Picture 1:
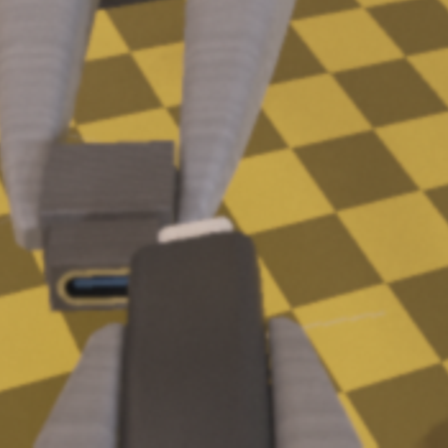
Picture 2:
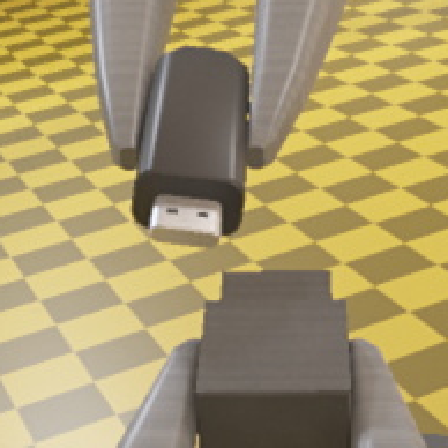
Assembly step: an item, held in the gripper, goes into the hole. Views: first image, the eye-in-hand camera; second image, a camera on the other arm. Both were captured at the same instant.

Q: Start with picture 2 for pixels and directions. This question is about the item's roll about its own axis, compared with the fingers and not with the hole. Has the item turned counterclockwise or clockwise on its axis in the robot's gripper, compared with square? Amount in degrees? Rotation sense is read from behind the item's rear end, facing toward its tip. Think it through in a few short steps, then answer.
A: Across its tip, its midline runs from [149, 233] to [219, 242]
Square in the fingers, that would run from [149, 238] to [219, 237]
So it's rolled about 9° counterclockwise
=> Counterclockwise, 9°
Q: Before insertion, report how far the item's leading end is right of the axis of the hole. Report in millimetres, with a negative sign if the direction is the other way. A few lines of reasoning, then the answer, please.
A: Tip at [184, 237], hole at [277, 293]
Gap along the axis ≈ 0.6 mm
Pushed straight in, it lands at [184, 240]
Its miss has a component of 96.6 px left
Scale that way ≈ 8.53 px/mm
Offset = 96.6 / 8.53 = 11.3 mm
=> -11.3
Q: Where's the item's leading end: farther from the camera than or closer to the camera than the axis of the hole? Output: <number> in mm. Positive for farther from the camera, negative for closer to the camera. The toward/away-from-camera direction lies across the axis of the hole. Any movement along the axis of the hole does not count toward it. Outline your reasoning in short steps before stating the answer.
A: Picture 2: tip at [184, 237], hole at [277, 293]
Picture 1: tip at [195, 230], hole at [103, 286]
Let g be the gap along the axis, d the offset away from picture 2's camera, and s the offset to the right in picture 2
s ≈ -11.3 mm
In picture 2 it looks 6.1 mm out along the axis: 0.57 g - 0.82 d - 0.05 s = 6.1
In picture 1 it looks -6.9 mm out along the axis: 0.58 g + 0.79 d + 0.19 s = -6.9
Solving: g = 0.5 mm, d = -6.4 mm
=> -6.4
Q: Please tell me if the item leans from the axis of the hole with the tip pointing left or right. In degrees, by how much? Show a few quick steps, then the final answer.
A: Tip at [184, 237]
30 mm back along its center line: [197, 115]
If it were straight, that would be at [201, 116]
The difference has a component of 3.5 px left
At about 7.3 px/mm, that's 3.5 / 7.3 = 0.5 mm
Its rear end leans asin(0.5 / 30) = 1° that way, so its tip points right
=> Right, 1°
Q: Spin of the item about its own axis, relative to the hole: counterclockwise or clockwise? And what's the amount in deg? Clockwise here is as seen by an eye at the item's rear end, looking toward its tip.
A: Counterclockwise, 9°
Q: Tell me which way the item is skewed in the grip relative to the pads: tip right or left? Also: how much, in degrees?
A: Right, 1°
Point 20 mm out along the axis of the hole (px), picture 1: [90, 405]
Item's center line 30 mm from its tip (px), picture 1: [197, 411]
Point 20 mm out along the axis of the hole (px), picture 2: [278, 203]
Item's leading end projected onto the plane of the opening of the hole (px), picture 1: [195, 227]
